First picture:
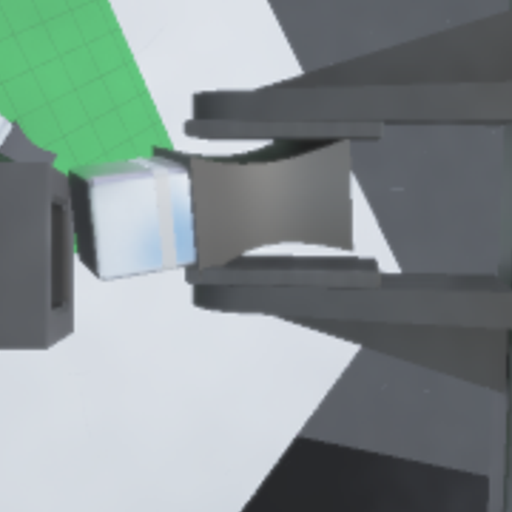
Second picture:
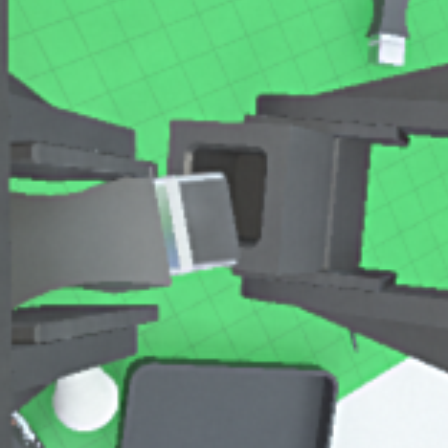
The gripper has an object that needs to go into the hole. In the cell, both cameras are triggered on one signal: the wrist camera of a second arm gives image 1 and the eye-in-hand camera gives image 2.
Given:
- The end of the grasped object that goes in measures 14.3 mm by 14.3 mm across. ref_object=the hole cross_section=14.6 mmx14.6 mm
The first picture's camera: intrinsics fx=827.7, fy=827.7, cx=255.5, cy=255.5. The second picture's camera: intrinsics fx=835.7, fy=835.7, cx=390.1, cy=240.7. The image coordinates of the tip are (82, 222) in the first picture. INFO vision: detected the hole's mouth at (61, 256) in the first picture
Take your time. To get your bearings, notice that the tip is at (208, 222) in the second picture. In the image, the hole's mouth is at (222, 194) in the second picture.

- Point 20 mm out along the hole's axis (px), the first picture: (205, 256)
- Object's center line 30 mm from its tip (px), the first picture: (277, 194)
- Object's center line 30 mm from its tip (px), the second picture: (19, 248)
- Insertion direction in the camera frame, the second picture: [0.42, -0.01, 0.91]
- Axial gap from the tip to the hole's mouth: 2.9 mm
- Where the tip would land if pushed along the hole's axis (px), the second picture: (219, 222)
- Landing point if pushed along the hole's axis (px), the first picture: (61, 222)

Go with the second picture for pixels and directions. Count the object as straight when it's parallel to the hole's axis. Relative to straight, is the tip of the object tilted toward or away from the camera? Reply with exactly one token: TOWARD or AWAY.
TOWARD

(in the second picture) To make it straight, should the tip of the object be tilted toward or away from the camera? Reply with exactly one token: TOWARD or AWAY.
AWAY

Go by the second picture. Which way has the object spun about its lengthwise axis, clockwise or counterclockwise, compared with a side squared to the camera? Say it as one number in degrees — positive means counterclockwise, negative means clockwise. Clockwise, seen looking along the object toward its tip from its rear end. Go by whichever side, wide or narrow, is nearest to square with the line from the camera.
3

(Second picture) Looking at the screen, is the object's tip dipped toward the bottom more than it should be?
No

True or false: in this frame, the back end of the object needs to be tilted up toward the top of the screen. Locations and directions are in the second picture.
True

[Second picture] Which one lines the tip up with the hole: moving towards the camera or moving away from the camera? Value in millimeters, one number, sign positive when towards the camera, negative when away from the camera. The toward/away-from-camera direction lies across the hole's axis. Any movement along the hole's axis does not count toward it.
0.2

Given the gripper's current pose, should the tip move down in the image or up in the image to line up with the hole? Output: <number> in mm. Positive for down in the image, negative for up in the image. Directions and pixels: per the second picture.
-4.6

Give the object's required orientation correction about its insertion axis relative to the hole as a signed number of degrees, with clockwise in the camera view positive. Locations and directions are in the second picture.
14°

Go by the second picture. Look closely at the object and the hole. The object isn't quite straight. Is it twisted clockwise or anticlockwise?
anticlockwise

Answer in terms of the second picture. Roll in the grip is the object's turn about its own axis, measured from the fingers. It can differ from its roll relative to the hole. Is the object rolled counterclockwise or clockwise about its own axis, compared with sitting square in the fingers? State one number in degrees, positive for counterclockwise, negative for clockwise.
6
